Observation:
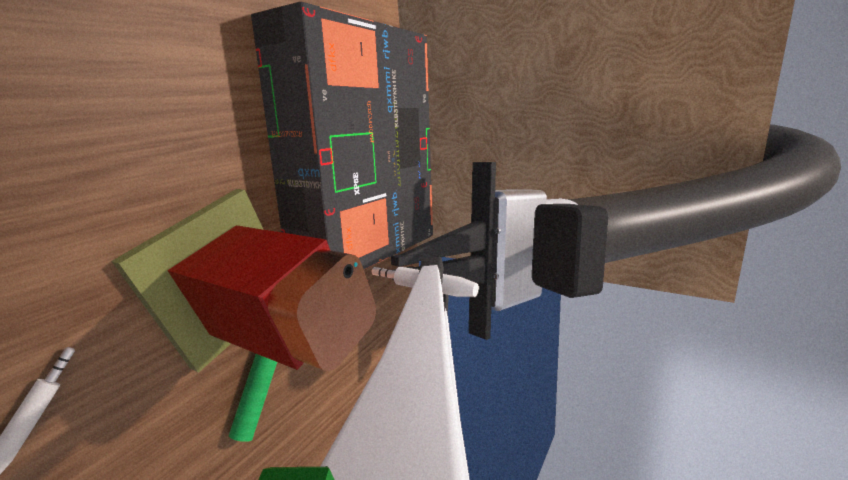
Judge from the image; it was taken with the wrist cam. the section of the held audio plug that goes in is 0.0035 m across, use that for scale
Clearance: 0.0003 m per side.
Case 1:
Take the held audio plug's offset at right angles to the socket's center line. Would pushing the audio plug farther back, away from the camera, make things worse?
Yes
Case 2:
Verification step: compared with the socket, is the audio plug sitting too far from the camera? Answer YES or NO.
YES
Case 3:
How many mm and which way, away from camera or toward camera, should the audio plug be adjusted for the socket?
10.7 mm toward the camera.
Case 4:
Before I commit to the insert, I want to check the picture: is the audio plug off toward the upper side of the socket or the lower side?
It's off toward the upper side in the picture.
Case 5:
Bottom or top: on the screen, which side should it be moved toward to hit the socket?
bottom
